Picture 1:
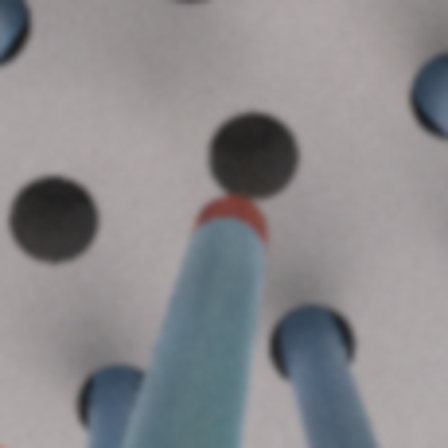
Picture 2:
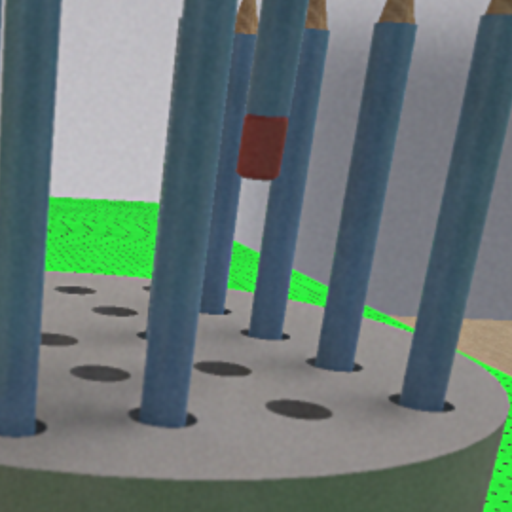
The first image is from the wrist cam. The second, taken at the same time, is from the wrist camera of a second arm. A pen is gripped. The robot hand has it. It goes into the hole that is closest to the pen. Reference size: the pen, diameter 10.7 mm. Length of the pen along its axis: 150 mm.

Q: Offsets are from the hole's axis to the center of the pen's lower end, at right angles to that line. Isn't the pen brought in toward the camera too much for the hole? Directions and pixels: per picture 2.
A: Yes

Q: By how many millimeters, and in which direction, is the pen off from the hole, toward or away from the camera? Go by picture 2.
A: 5.9 mm toward the camera

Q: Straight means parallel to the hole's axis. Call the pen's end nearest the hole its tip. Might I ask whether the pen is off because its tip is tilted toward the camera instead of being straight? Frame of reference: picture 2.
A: No

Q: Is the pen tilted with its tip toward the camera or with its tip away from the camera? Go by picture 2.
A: It's tilted 6° with its tip away from the camera.

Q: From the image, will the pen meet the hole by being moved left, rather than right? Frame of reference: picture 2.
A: Yes
